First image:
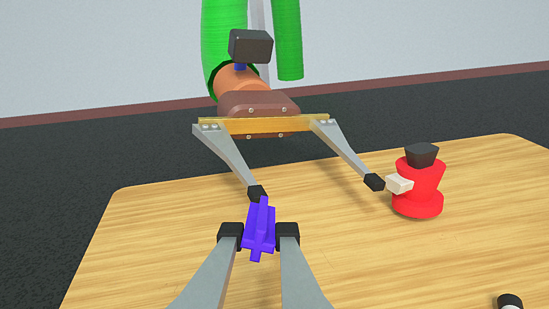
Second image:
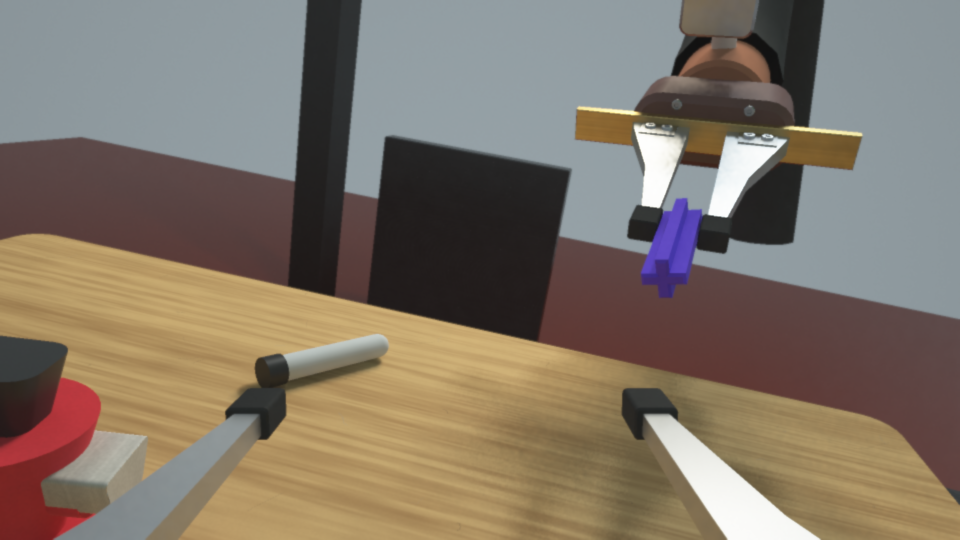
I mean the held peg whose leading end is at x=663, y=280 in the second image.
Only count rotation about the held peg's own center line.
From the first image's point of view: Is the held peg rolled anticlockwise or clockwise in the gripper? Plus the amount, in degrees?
clockwise, 12 degrees
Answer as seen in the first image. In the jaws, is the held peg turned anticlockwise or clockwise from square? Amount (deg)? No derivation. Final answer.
clockwise, 12 degrees
